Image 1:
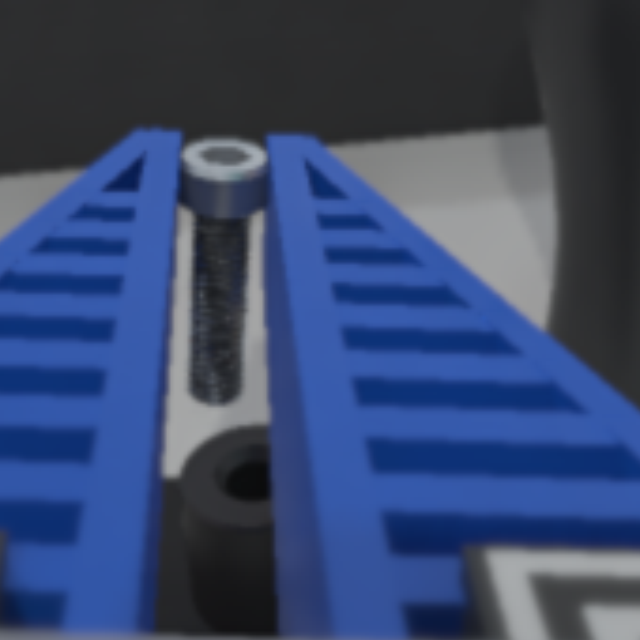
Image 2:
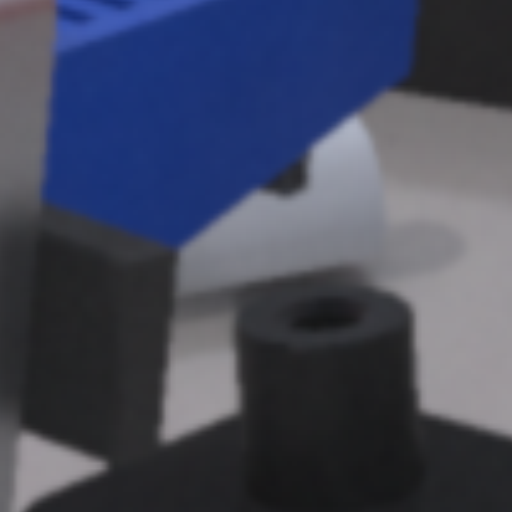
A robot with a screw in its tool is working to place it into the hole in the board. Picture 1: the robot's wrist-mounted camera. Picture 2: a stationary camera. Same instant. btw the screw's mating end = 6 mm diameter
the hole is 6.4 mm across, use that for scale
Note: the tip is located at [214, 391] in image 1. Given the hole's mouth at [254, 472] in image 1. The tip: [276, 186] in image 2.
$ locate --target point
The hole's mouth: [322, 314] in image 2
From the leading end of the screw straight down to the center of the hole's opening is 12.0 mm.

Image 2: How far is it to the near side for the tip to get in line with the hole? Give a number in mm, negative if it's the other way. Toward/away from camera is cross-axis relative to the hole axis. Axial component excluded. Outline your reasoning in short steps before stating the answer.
Image 2: tip at [276, 186], hole at [322, 314]
Image 1: tip at [214, 391], hole at [254, 472]
Let g be the gap along the axis, d the offset away from image 2's camera, and s the offset to the right in image 2
s ≈ -3.3 mm
In image 2 it looks 11.7 mm out along the axis: 0.94 g + 0.35 d = 11.7
In image 1 it looks -3.3 mm across the axis (right is positive): -0.63 d + 0.78 s = -3.3
Solving: g = 12.0 mm, d = 1.2 mm
=> +1.2

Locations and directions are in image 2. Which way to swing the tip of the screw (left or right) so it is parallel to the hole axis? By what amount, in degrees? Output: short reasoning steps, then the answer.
Tip at [276, 186]
10 mm back along its center line: [287, 80]
If it were straight, that would be at [268, 80]
The difference has a component of 18.5 px right
At about 11.24 px/mm, that's 18.5 / 11.24 = 1.6 mm
Its rear end leans asin(1.6 / 10) = 9° that way, so its tip points left
=> Right, 9°
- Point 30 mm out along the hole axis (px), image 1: [234, 233]
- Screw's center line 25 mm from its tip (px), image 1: [224, 165]
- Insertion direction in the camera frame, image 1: [0.07, 0.91, 0.41]
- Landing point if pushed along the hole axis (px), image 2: [285, 312]
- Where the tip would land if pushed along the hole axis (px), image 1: [223, 482]
